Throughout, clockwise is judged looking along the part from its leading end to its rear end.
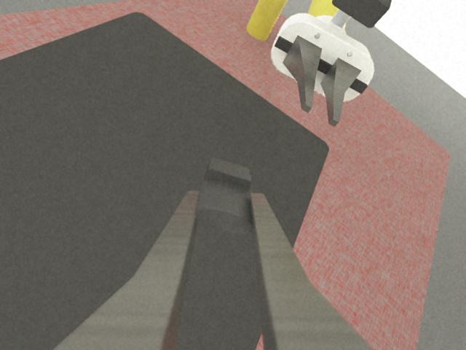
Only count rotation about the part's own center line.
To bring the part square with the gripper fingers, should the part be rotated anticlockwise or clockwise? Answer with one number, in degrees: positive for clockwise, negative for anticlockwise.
16
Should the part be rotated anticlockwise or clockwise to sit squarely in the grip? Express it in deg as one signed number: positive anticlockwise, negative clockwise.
-16
